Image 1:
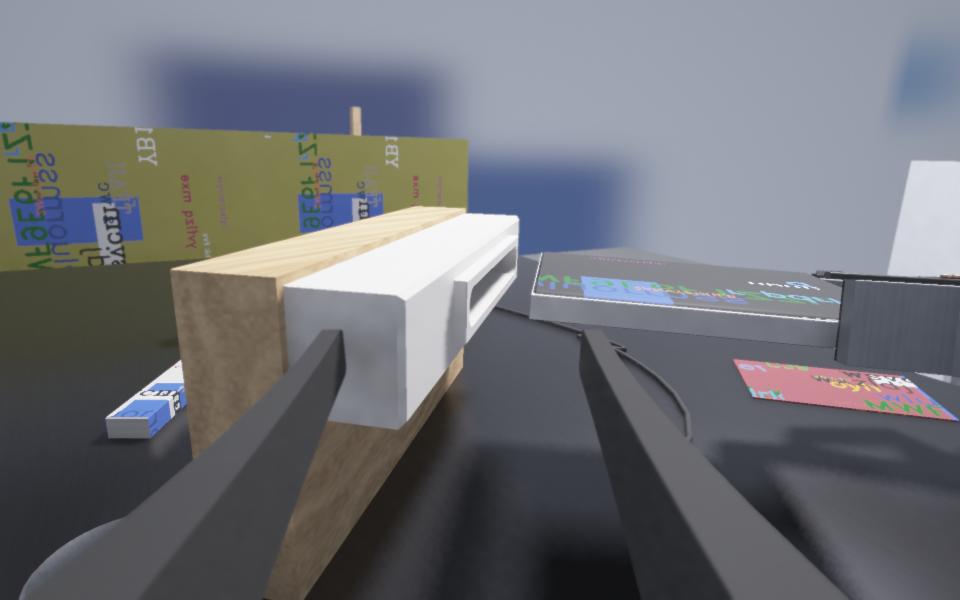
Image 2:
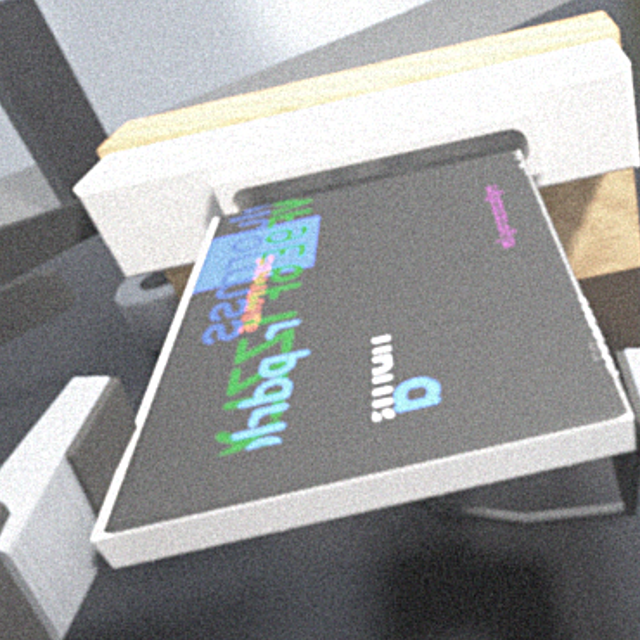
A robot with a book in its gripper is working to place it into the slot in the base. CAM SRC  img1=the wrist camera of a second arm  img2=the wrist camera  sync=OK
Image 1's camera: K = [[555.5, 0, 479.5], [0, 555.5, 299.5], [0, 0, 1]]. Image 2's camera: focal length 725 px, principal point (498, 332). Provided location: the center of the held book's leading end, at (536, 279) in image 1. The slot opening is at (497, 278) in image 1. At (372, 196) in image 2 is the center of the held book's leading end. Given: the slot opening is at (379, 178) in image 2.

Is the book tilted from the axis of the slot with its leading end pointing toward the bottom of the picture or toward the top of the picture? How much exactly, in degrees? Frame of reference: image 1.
1 deg up

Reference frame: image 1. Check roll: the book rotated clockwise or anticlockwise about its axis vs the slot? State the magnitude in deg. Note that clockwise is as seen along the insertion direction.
2 deg clockwise

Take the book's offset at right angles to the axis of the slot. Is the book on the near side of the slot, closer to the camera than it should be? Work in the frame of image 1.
Yes

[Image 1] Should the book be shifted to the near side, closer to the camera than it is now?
No

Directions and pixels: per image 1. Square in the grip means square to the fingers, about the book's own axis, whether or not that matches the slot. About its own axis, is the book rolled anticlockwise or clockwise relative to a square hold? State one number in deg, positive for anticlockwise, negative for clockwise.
9

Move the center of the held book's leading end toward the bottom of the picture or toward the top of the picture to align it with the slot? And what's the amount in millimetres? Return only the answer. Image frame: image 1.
0.9 mm down
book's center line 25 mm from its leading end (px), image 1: (607, 285)
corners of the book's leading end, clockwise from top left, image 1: (541, 252), (540, 269), (529, 317), (531, 293)
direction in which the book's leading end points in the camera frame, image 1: [-0.99, -0.09, 0.12]
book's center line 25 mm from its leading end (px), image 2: (372, 239)
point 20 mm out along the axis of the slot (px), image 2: (374, 207)
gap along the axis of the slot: 14.5 mm
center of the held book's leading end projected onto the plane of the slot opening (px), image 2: (376, 175)
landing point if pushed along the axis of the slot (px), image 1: (497, 276)

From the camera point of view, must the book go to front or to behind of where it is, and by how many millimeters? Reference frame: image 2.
To behind, 0.7 mm
